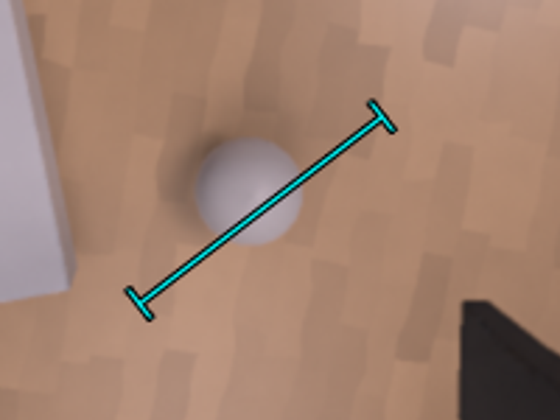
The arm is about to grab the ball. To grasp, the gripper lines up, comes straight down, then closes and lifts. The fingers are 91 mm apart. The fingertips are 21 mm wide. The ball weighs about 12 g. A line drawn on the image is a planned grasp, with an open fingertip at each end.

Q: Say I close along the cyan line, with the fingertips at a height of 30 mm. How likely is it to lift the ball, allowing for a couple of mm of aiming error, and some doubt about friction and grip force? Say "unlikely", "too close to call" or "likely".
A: unlikely
